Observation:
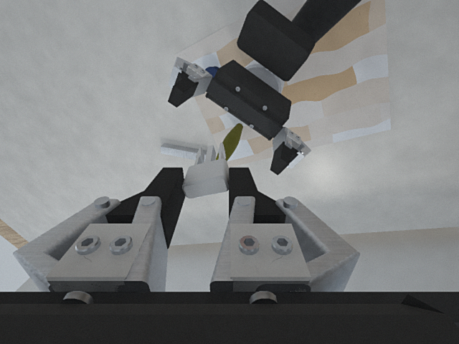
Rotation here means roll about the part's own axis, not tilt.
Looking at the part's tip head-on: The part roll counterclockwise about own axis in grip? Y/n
no
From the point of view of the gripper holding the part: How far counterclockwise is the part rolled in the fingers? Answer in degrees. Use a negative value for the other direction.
14.4
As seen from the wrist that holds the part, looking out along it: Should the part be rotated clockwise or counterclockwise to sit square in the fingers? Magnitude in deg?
14.4° clockwise
